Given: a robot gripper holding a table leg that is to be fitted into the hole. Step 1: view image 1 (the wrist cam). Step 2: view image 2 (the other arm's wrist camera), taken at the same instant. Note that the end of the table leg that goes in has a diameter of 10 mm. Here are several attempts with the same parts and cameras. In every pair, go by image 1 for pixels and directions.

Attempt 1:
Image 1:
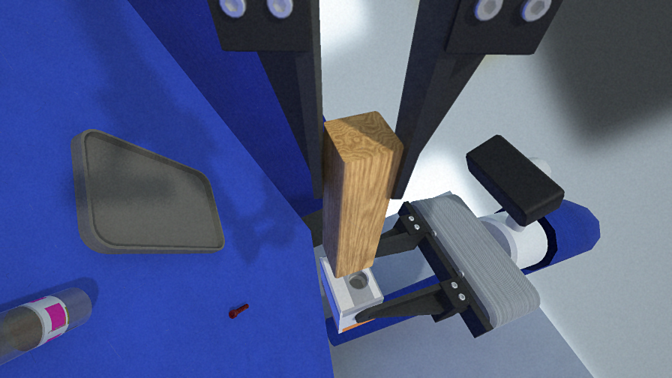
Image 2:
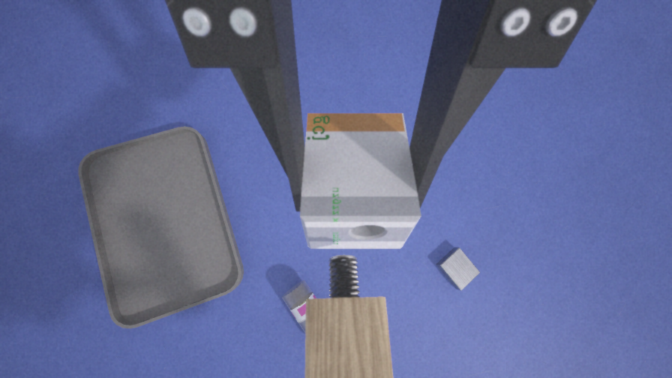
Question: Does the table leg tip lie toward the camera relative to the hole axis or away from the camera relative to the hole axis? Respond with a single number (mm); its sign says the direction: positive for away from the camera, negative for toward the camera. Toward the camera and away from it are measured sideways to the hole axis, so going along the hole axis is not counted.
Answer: 4.6
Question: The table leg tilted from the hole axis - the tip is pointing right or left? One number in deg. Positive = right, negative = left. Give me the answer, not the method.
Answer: -1
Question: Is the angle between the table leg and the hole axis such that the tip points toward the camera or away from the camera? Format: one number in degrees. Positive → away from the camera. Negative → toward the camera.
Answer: 1
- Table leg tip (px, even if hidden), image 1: (345, 264)
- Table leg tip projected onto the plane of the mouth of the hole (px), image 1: (345, 269)

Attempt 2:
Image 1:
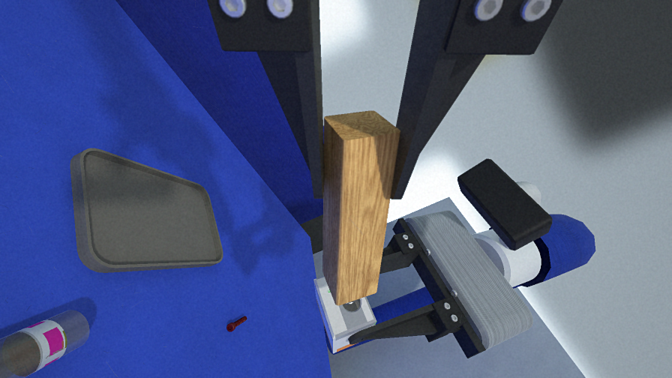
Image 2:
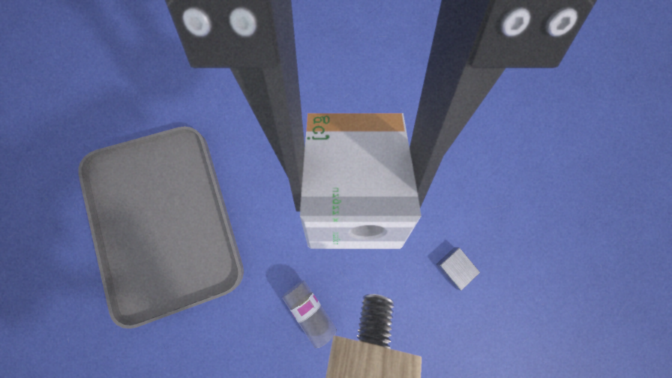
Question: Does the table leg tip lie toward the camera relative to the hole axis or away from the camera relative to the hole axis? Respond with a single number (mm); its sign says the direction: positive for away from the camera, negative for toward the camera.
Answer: -4.3
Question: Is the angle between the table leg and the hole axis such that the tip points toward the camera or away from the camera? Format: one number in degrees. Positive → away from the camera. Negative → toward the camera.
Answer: -13
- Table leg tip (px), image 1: (347, 296)
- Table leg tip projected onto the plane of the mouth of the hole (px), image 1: (346, 307)
